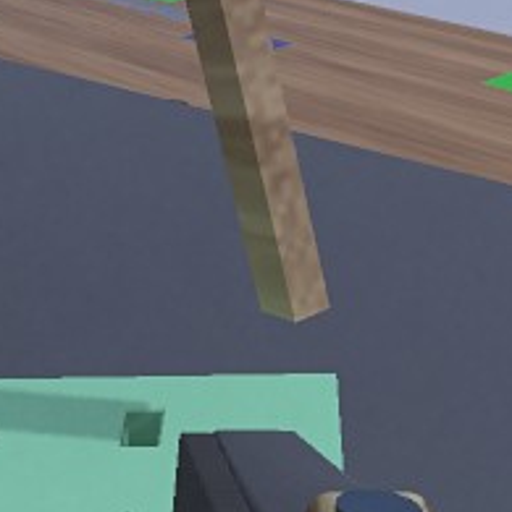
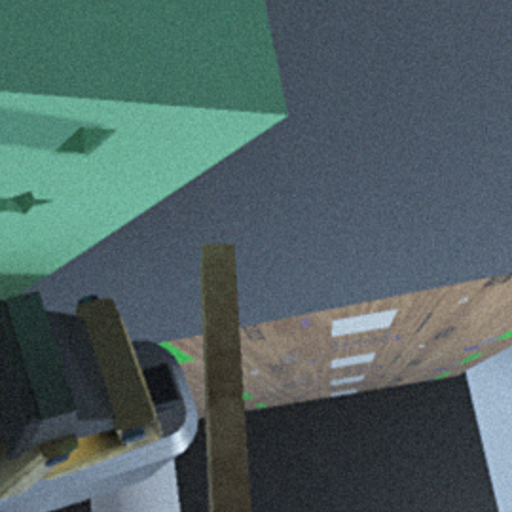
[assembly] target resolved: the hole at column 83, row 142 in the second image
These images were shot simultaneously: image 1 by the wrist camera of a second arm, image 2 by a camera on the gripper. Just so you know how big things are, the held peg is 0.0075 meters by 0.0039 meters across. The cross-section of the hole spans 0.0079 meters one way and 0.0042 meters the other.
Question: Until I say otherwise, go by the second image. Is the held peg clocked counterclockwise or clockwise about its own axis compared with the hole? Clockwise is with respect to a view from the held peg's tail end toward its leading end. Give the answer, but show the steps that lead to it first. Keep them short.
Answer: Across its leading end, its midline runs from (201, 258) to (232, 258)
Matched to the hole, that would run from (203, 255) to (230, 261)
So it's rolled about 29° counterclockwise
Answer: counterclockwise
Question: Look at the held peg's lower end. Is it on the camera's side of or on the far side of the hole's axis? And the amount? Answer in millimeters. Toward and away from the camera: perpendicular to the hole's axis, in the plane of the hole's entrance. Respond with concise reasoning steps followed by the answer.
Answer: The second image: leading end at (216, 258), hole at (83, 142)
The first image: leading end at (294, 309), hole at (141, 426)
Let g be the gap along the axis, d the offset away from the second image's camera, and s the offset to the right in the second image
s ≈ 13.5 mm
In the second image it looks 16.1 mm out along the axis: 0.93 g + 0.36 d - 0.02 s = 16.1
In the first image it looks 10.8 mm out along the axis: 0.86 g - 0.47 d + 0.22 s = 10.8
Solving: g = 14.1 mm, d = 9.1 mm
Answer: far side, 9.1 mm
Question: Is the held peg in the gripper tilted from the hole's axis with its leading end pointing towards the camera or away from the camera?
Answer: away
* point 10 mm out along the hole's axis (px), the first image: (136, 346)
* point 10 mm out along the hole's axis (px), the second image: (95, 224)
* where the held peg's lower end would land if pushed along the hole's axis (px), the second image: (197, 151)
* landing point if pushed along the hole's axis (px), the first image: (290, 428)
